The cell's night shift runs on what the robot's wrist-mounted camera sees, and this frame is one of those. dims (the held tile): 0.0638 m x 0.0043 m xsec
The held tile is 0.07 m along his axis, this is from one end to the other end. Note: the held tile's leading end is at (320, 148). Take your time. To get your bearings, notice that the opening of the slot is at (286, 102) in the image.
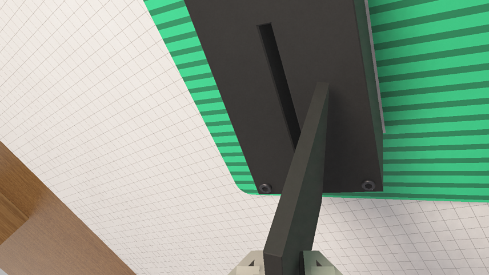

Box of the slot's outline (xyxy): [258, 24, 309, 164]
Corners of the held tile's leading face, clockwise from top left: (317, 81), (329, 82), (321, 200), (312, 199)
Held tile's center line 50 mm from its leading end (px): (293, 255)
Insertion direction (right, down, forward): [0.25, -0.56, 0.79]
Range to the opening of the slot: 14.8 cm
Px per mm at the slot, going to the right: 2.5
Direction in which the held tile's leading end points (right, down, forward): [0.28, -0.60, 0.75]
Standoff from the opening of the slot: 3.2 mm
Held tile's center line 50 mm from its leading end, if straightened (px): (299, 251)
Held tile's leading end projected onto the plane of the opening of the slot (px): (321, 143)
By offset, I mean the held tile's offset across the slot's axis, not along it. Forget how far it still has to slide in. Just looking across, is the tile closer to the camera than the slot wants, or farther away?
farther away
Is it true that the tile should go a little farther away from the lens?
No
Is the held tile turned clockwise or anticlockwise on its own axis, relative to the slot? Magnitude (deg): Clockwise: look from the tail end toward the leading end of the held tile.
Clockwise, 14°
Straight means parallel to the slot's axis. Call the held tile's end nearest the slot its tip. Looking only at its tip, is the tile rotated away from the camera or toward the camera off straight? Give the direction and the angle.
Toward the camera, 3°
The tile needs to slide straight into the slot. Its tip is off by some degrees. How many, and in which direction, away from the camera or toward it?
3 degrees, toward the camera.
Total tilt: 4°
